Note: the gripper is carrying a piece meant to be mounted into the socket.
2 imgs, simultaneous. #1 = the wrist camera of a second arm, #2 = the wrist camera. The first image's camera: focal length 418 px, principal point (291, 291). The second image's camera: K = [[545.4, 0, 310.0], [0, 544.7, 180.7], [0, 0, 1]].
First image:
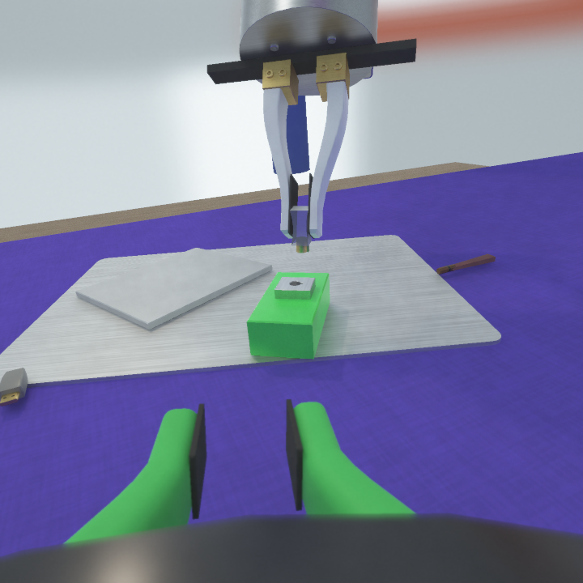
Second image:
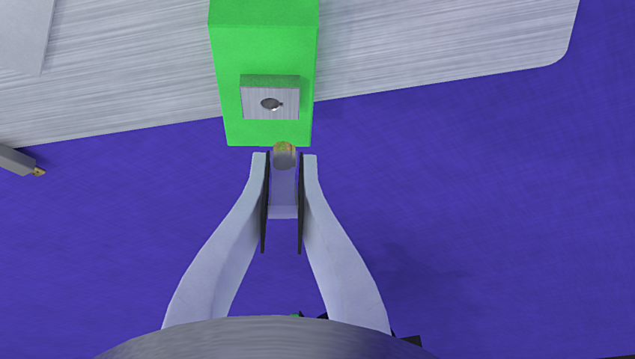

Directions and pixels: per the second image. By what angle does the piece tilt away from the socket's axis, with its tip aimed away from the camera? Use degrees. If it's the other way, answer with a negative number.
-0.4
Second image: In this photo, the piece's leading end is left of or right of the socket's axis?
right
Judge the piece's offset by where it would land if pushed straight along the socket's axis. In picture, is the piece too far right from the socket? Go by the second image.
Yes
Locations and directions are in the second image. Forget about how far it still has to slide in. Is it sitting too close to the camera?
Yes
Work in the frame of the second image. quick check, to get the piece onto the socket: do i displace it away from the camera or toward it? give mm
away from the camera, 2 mm
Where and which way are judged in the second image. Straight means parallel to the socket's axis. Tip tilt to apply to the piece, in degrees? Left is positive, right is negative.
-1.5°
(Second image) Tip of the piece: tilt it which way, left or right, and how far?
1.5° to the right
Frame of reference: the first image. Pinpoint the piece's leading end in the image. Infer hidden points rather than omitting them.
(301, 251)
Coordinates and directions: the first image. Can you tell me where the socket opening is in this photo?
(295, 283)
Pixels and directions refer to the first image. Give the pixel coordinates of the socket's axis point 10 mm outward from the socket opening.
(294, 268)
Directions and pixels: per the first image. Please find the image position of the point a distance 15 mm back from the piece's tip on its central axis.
(301, 227)
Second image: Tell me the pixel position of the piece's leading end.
(282, 145)
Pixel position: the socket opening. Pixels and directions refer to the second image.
(270, 104)
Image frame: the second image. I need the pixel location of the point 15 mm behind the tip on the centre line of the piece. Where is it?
(283, 182)
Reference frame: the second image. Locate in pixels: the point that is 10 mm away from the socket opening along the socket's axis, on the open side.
(269, 126)
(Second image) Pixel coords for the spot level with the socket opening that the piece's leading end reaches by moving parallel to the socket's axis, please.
(283, 100)
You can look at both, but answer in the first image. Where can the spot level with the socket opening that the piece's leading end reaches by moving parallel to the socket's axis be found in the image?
(303, 281)
